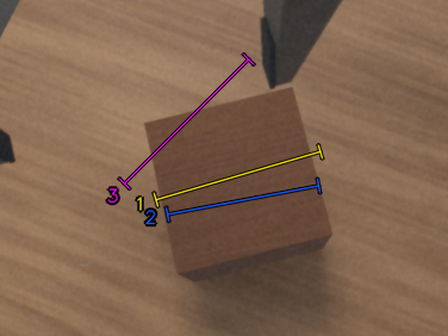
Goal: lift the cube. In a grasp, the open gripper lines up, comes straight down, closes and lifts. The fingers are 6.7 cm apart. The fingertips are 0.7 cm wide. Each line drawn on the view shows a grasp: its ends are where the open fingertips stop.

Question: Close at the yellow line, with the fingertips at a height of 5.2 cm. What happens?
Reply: It's held firmly, and lifts cleanly.
